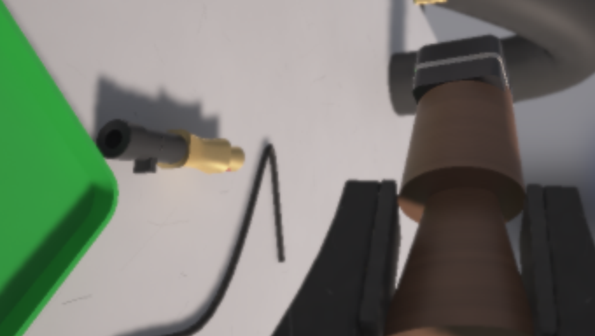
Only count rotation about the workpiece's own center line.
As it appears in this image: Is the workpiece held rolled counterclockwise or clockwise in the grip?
counterclockwise

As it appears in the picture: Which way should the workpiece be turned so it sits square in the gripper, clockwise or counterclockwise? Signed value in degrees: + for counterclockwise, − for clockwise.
-15

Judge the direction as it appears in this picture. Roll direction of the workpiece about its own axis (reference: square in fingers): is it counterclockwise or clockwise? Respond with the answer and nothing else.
counterclockwise

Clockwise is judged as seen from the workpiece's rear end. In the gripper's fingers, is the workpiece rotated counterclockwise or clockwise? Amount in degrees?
15 degrees counterclockwise
